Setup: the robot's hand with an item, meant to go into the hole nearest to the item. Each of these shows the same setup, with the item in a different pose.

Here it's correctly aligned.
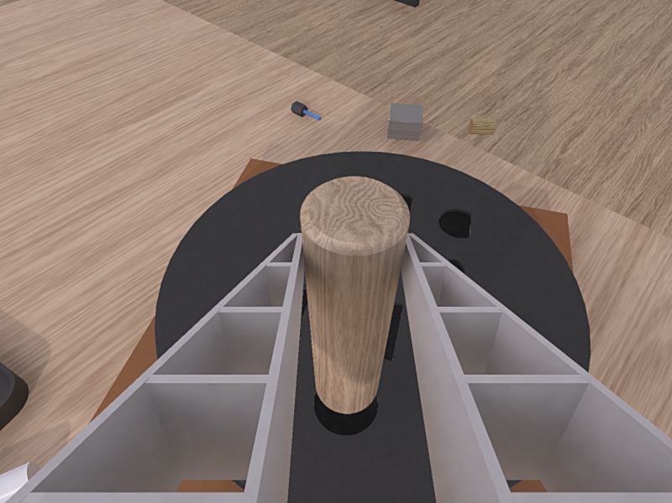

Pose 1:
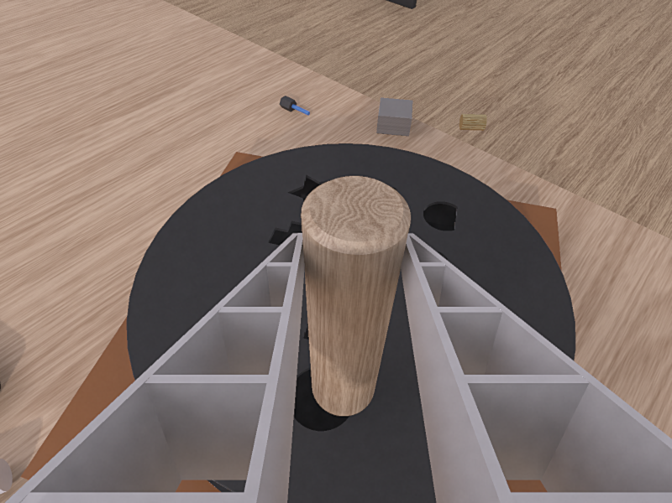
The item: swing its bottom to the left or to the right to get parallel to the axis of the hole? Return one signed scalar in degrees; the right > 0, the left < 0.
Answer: +1
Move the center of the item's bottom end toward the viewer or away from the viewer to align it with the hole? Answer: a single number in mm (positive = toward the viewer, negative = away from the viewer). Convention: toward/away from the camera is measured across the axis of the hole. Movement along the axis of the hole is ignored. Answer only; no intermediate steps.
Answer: -0.5
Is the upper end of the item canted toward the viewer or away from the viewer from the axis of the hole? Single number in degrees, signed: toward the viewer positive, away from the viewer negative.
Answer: 0
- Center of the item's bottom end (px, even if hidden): (343, 386)

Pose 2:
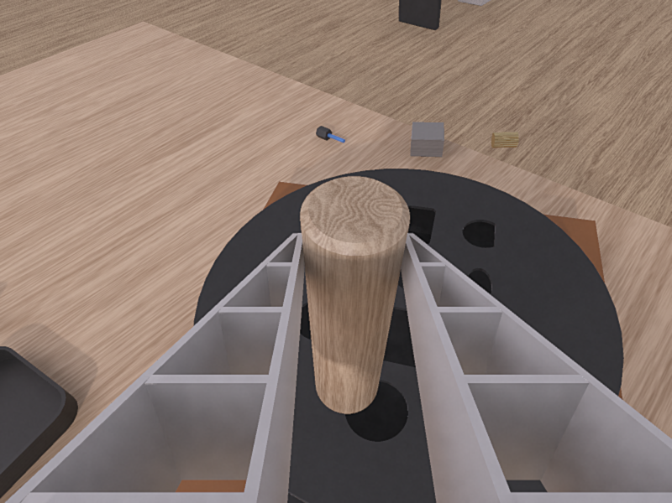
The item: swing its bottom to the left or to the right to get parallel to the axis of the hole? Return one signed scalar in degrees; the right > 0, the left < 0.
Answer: +4
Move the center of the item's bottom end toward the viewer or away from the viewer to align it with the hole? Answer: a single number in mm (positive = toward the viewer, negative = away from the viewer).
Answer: -0.2
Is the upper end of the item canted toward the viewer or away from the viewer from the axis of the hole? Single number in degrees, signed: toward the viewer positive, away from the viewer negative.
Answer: +3
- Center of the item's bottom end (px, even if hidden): (346, 384)

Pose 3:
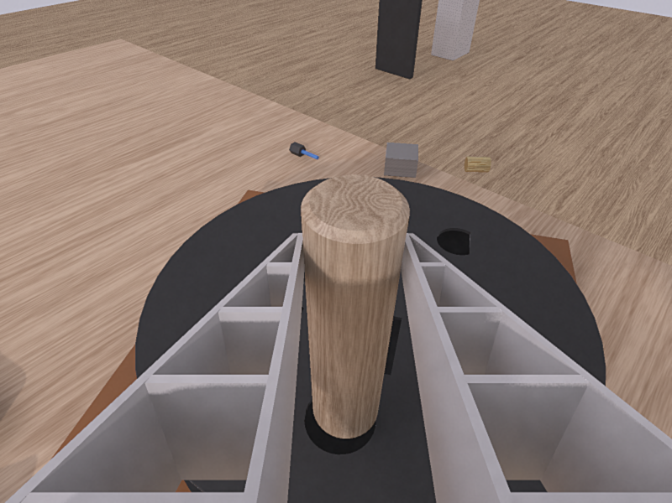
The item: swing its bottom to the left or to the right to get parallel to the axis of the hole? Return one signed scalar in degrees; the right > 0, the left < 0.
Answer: 0
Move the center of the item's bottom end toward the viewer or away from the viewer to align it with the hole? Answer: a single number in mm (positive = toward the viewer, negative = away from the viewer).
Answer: +0.7
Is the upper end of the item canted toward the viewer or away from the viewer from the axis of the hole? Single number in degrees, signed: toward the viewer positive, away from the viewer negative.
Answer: +1
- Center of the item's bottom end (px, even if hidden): (345, 408)

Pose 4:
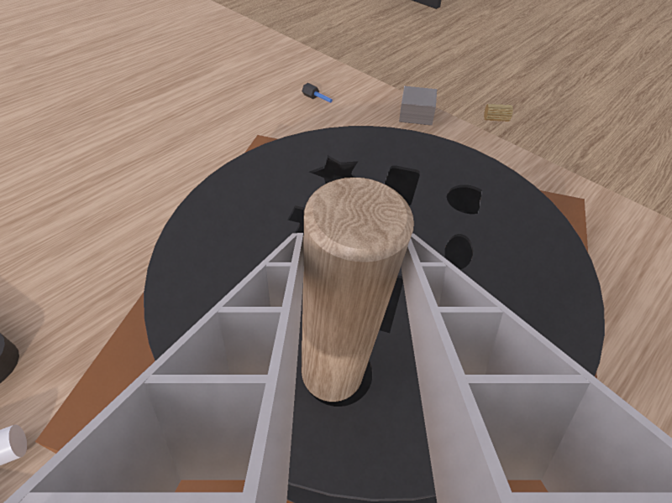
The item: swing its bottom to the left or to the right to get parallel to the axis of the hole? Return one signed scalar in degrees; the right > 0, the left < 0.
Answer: +4
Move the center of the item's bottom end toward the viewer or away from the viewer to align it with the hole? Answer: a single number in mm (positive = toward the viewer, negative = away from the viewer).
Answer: -0.5
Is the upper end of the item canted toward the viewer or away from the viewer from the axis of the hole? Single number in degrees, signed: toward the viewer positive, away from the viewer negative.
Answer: +4
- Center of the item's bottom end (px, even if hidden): (332, 372)

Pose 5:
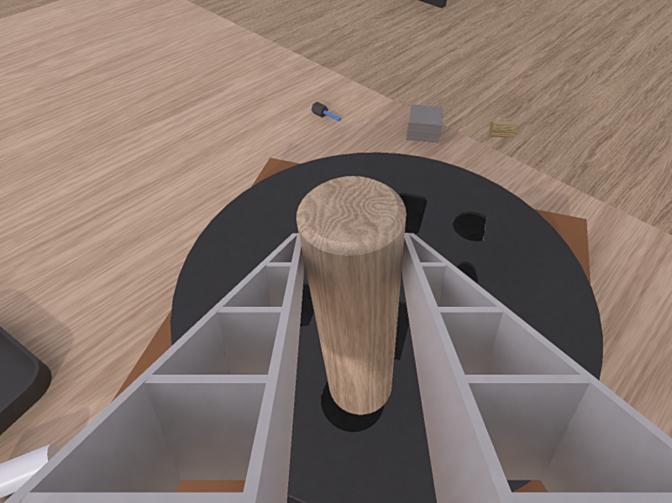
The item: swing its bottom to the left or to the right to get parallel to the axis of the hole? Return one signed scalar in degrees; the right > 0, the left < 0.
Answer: -3
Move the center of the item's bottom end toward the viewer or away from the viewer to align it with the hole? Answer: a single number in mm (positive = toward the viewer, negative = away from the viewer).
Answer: -2.3
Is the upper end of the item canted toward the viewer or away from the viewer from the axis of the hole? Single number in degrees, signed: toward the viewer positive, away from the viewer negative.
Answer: 0
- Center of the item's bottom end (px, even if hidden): (360, 384)
